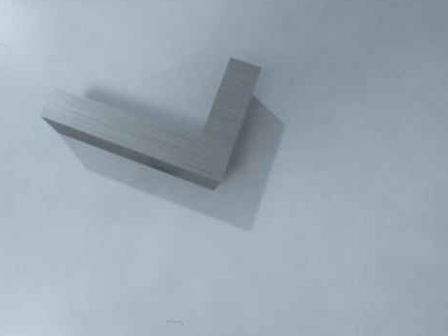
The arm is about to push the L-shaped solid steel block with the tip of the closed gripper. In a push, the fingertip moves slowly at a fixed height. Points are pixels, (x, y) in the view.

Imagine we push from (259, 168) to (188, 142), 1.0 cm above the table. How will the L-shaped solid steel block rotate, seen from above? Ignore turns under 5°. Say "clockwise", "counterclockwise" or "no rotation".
no rotation
